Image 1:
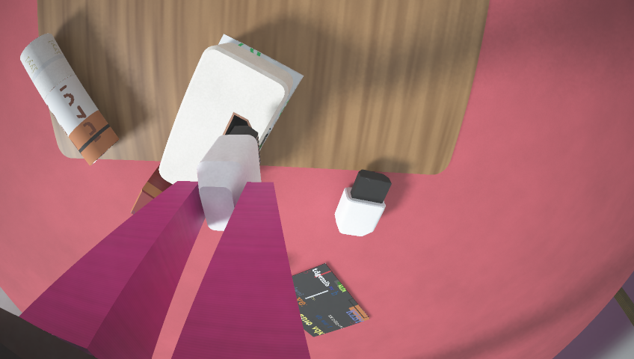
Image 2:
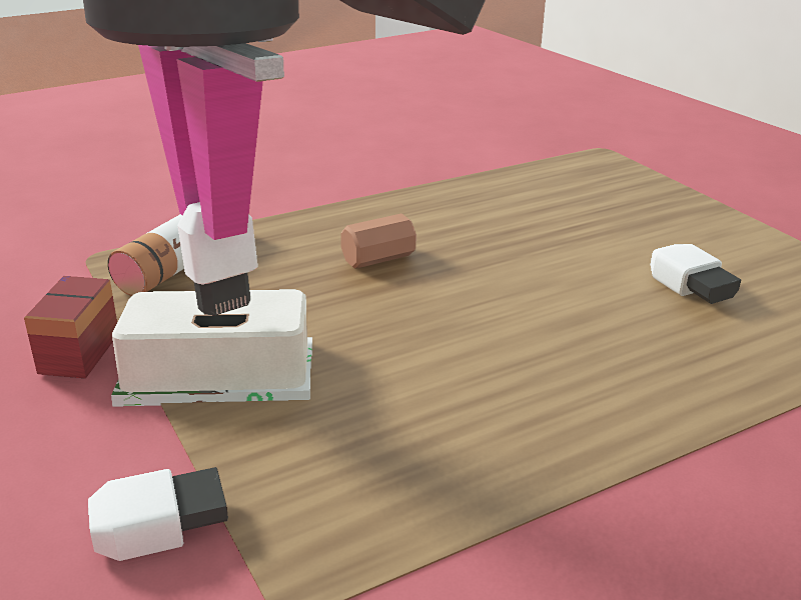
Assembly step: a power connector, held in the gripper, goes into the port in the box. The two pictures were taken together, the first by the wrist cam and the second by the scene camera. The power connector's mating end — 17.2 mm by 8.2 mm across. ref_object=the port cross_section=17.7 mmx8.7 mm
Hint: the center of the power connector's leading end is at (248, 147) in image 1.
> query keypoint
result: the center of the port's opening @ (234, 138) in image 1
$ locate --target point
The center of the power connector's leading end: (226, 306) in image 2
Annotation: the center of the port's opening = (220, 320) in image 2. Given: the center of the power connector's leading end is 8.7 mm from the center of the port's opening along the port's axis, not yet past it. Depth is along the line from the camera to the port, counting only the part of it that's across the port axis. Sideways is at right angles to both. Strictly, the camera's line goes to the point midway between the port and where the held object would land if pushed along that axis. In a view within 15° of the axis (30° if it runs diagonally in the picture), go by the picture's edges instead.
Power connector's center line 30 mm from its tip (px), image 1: (225, 195)
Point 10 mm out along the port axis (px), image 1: (228, 149)
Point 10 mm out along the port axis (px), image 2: (217, 294)
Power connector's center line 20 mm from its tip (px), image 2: (219, 251)
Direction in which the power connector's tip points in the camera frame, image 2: [0.03, 0.89, 0.45]
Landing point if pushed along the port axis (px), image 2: (228, 329)
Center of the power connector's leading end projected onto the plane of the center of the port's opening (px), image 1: (253, 138)
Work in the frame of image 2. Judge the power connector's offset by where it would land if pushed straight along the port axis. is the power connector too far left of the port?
no
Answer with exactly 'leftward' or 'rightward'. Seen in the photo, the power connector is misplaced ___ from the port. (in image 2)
rightward
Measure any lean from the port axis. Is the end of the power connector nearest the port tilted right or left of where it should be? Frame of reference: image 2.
right
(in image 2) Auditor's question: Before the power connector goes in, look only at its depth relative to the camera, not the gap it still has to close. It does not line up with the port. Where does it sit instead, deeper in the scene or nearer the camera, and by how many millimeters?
Nearer the camera, 6.9 mm
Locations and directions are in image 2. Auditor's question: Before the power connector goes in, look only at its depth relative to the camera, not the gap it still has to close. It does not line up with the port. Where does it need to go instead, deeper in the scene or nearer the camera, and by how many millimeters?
Deeper in the scene, 6.9 mm
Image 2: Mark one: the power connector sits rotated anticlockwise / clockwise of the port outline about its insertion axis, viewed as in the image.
anticlockwise
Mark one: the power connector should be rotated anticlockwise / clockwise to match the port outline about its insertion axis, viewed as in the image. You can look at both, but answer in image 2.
clockwise
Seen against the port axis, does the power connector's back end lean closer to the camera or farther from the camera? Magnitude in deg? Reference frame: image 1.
Farther, 2.7°
